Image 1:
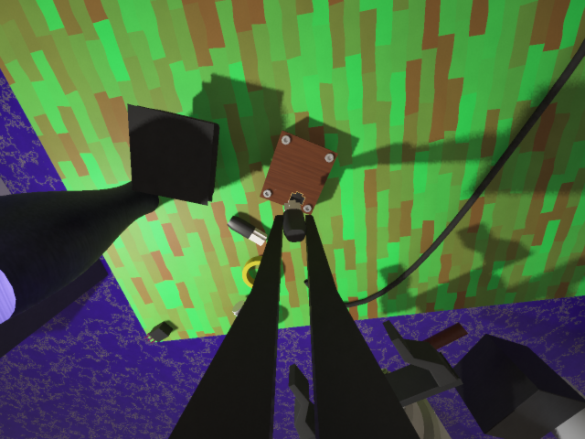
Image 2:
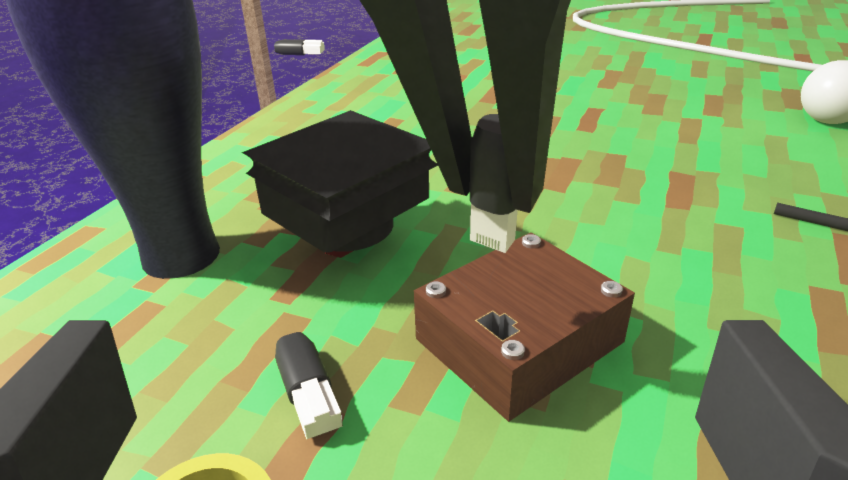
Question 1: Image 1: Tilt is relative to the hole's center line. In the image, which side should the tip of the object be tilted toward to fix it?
Right
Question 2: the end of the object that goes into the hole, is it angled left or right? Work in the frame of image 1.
left
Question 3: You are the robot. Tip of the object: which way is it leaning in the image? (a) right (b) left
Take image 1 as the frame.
b
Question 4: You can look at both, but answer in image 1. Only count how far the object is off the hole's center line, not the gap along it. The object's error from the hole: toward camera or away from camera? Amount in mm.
Toward camera, 2.8 mm.
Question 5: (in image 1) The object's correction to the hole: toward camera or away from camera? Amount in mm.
Away from camera, 2.8 mm.
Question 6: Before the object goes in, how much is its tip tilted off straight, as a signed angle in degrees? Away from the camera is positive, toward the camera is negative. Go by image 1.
-6.6°
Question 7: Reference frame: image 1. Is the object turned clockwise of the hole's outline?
No.
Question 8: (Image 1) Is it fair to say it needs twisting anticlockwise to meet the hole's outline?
No
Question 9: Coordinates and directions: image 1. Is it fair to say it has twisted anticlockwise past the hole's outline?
Yes
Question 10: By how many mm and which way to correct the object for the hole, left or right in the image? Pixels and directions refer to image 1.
4.3 mm right
